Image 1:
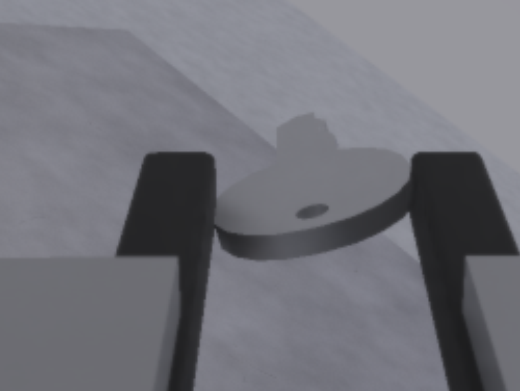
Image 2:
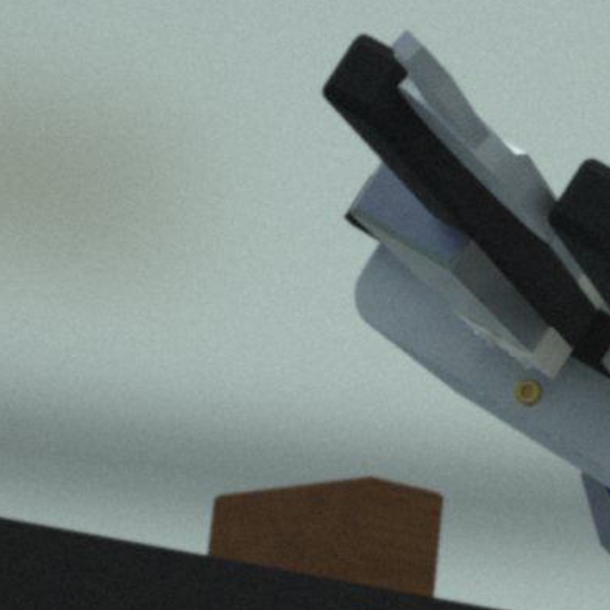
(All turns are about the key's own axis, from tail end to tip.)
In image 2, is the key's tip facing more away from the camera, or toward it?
Toward

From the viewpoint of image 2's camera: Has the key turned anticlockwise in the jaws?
No

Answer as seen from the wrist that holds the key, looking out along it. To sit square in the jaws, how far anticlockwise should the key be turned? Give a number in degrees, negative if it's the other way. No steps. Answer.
-13
